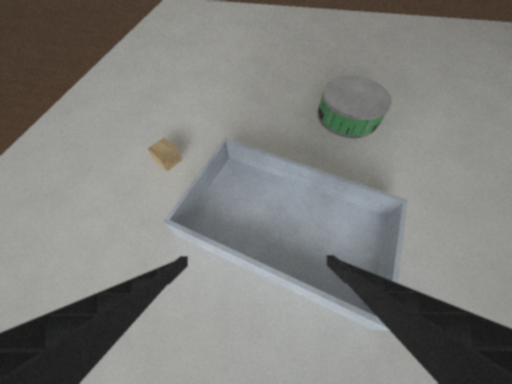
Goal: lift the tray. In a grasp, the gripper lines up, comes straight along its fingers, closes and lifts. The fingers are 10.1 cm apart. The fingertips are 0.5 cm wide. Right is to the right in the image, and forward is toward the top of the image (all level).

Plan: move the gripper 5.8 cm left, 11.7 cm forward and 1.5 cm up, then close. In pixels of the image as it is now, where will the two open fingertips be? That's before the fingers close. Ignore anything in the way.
(142, 132) and (248, 131)

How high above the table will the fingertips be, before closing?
6.3 cm

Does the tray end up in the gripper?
No

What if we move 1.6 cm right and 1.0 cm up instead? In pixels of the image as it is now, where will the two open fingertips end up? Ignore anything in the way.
(206, 257) and (353, 256)
